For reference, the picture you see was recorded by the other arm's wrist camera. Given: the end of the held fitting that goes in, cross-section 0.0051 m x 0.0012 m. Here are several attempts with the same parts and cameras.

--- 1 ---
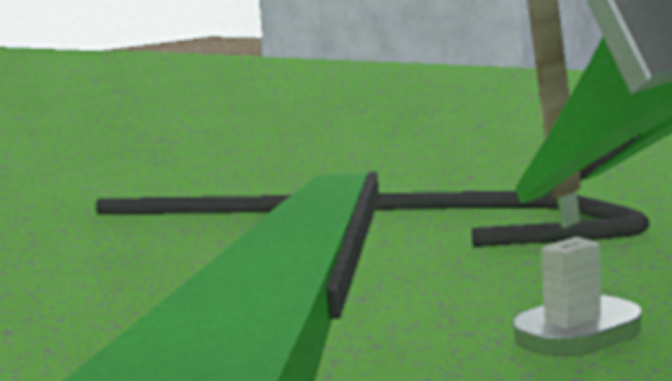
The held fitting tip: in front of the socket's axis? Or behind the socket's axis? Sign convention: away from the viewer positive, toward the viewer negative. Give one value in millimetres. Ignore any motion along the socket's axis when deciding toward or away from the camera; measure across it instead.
1.3
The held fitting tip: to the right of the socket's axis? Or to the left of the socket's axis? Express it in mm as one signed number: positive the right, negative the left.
0.2
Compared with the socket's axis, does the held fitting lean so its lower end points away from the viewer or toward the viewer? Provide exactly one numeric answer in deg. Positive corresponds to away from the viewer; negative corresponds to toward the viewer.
6
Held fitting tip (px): (570, 224)
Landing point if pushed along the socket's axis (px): (571, 243)
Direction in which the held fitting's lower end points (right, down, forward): [0.12, 0.94, 0.31]
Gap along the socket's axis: 4.9 mm

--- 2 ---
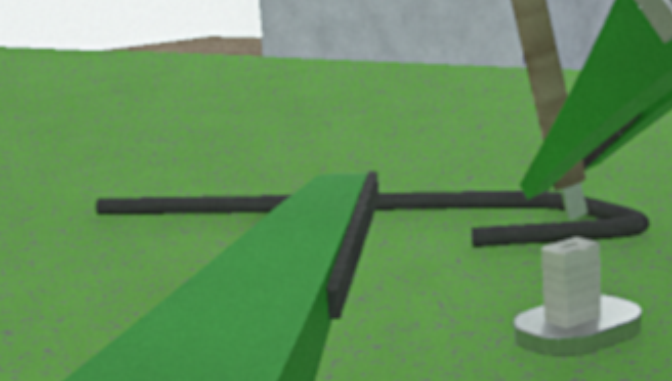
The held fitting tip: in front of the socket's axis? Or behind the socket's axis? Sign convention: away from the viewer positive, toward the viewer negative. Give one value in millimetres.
-2.1
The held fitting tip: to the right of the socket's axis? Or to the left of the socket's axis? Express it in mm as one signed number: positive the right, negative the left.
2.0
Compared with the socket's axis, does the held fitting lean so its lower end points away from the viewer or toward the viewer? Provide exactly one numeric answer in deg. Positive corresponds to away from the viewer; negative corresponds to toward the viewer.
4
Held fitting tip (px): (577, 216)
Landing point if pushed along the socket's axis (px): (578, 246)
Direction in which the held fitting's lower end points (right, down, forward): [0.21, 0.93, 0.28]
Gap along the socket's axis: 7.7 mm
